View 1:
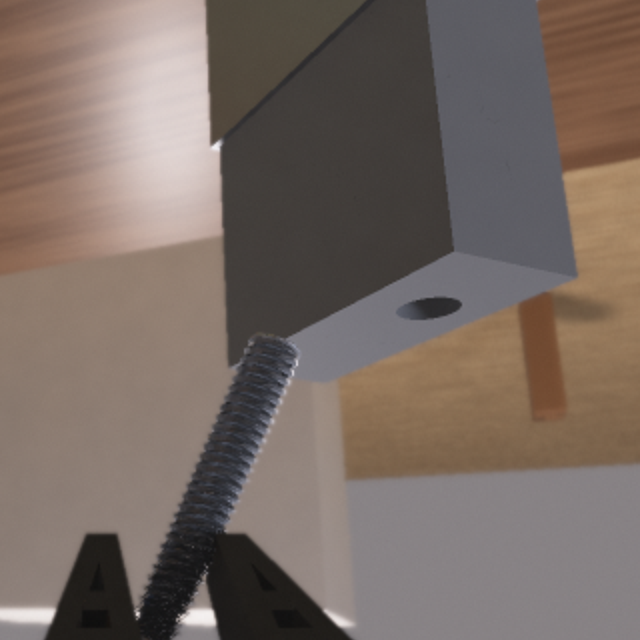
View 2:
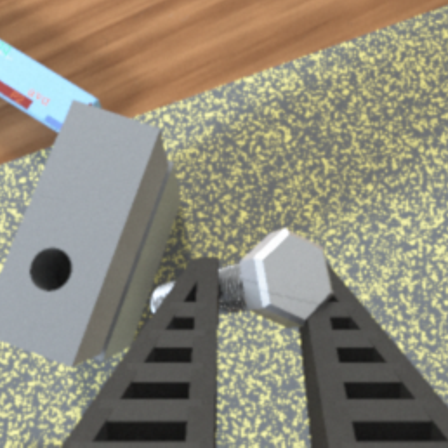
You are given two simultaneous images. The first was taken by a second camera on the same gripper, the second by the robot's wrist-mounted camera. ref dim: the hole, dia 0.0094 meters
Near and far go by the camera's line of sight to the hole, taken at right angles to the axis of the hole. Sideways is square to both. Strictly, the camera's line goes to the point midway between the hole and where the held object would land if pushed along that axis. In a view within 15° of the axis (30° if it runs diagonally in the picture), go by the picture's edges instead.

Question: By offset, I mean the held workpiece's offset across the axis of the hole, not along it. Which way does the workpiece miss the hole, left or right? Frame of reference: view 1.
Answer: left

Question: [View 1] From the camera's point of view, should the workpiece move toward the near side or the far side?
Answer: Toward the far side.

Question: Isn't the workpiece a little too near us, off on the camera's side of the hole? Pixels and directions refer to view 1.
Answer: Yes

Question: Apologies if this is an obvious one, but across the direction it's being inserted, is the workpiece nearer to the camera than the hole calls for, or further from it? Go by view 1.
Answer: nearer

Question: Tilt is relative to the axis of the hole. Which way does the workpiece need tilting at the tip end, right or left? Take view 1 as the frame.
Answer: Left
